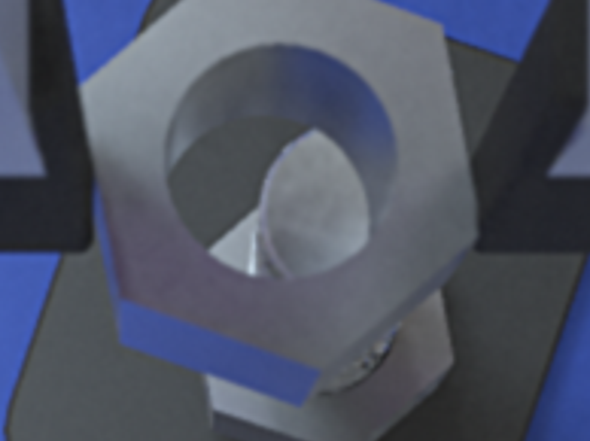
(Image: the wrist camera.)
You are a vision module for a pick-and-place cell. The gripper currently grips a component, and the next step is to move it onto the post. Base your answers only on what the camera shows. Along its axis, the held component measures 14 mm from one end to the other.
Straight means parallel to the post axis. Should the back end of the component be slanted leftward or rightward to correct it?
It should be slanted leftward.
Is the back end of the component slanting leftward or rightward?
It slants rightward.
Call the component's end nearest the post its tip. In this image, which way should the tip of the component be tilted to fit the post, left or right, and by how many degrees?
Right, 3 degrees
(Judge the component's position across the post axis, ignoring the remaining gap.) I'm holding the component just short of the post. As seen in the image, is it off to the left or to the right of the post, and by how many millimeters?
To the left, 6.7 mm
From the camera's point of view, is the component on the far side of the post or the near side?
The near side
